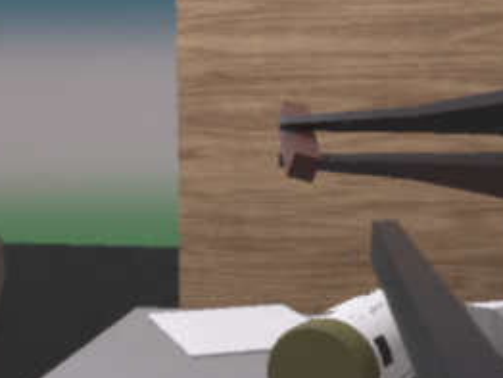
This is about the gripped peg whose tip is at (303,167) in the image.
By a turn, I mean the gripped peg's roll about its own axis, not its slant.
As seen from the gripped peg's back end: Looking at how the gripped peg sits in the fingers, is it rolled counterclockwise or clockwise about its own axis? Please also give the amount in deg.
17.0° counterclockwise
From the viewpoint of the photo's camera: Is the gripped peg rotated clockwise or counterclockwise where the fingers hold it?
clockwise
